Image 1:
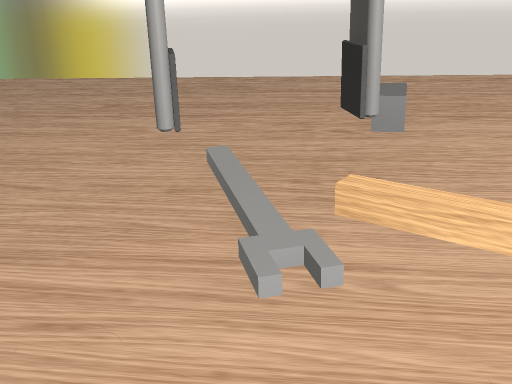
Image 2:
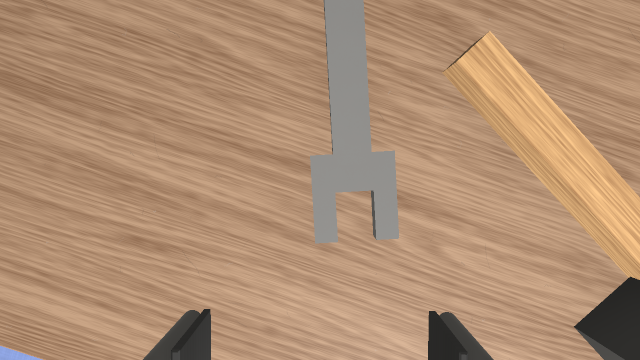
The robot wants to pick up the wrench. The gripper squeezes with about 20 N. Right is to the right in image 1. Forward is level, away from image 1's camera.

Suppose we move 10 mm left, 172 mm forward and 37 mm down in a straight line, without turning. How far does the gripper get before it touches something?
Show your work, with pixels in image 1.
Path of the gripper's tip: [266, 118] to [248, 117]
Height above the table: 92 mm to 55 mm
Nothing is in the way.
Answer: All the way
